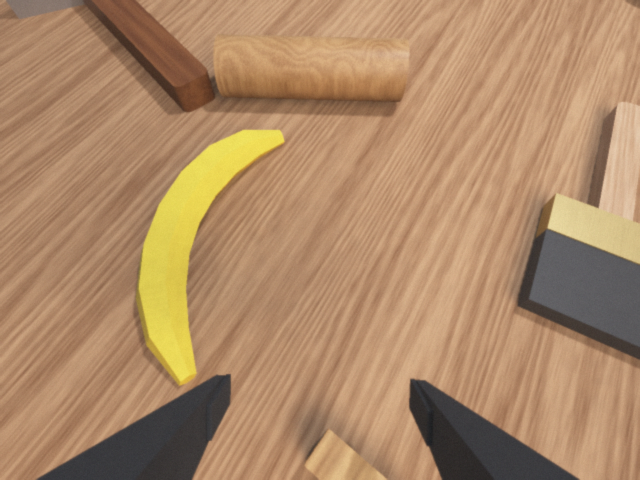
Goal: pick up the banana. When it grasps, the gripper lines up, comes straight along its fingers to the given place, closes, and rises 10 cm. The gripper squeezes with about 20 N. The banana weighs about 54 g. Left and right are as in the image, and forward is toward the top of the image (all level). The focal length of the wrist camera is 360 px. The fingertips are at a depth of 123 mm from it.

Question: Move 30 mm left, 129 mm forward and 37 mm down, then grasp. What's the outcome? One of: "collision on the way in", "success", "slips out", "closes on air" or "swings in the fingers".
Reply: collision on the way in

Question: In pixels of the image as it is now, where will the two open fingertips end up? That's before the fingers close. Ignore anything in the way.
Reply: (218, 162) and (320, 164)

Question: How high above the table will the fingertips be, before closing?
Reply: 15 mm

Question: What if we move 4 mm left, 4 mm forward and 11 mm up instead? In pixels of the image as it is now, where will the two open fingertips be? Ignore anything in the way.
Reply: (212, 373) and (402, 378)

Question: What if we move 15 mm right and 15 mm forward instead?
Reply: (275, 344) and (444, 348)

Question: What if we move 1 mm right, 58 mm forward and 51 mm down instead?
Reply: (266, 282) and (378, 285)

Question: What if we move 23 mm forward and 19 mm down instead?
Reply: (247, 333) and (392, 336)

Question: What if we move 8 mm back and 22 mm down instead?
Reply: (241, 414) and (398, 418)

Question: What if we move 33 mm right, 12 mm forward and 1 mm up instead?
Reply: (326, 353) and (499, 357)

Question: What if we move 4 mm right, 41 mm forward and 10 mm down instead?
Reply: (256, 286) and (402, 289)
